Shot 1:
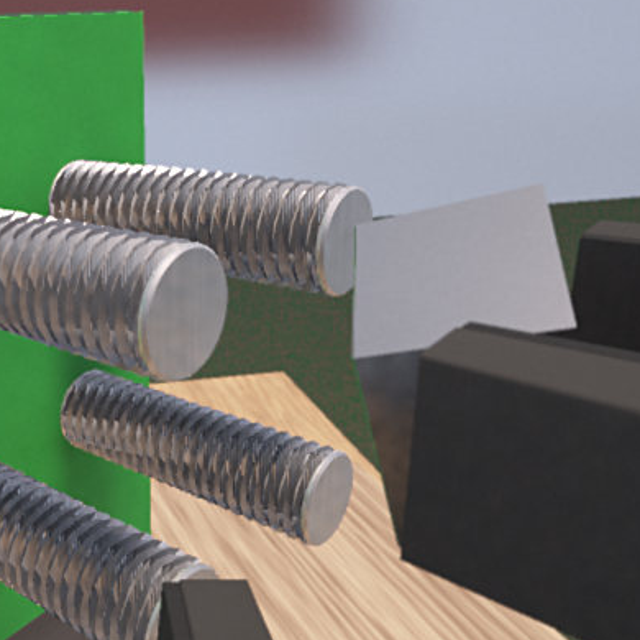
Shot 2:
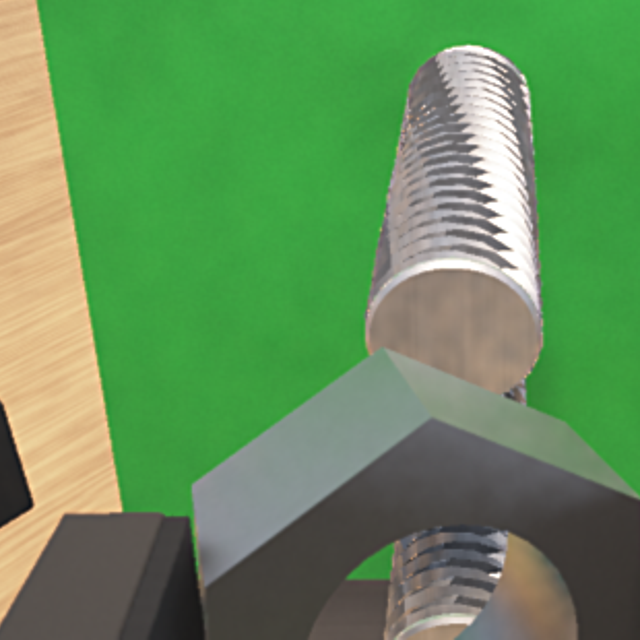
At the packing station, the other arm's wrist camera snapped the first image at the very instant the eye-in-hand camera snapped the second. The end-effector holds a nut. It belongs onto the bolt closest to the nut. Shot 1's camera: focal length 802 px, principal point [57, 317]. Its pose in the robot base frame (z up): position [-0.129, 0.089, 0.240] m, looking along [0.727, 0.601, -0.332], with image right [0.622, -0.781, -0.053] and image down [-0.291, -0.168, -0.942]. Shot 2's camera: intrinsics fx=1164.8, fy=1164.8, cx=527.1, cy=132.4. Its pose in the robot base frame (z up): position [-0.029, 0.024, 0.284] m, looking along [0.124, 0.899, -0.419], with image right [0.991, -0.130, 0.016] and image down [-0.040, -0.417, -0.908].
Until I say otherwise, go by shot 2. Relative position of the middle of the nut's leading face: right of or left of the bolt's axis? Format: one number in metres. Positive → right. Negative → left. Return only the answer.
-0.0047
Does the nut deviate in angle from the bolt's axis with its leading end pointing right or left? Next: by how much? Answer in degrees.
16° left
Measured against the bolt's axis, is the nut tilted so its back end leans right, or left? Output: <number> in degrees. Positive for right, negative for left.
16
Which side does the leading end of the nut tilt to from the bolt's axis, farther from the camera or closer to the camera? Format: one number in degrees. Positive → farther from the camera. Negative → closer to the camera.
19
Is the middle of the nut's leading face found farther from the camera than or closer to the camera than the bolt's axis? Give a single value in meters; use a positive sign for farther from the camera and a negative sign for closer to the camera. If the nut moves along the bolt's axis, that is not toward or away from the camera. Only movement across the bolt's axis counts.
0.0022
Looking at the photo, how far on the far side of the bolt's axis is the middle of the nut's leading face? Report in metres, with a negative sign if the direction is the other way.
0.0022
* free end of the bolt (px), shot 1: [189, 314]
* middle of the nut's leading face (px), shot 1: [393, 392]
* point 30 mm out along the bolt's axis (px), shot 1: [369, 357]
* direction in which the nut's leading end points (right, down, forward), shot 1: [-0.84, 0.17, 0.51]
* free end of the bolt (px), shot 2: [453, 338]
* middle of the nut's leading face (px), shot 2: [393, 553]
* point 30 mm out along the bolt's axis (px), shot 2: [442, 501]
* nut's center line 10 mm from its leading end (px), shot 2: [415, 602]
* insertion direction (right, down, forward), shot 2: [-0.02, -0.42, 0.91]
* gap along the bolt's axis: 0.0356 m
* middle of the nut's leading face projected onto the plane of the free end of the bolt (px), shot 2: [416, 349]
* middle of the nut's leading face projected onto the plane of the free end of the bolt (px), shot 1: [171, 333]
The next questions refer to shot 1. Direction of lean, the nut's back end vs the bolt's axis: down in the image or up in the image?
up
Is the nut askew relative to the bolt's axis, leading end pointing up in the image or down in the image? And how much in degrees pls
23° down
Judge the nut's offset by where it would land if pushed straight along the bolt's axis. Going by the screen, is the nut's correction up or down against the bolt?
The correction is up on the screen.
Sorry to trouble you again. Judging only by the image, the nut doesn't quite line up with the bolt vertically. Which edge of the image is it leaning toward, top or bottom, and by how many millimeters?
Bottom, 3.6 mm
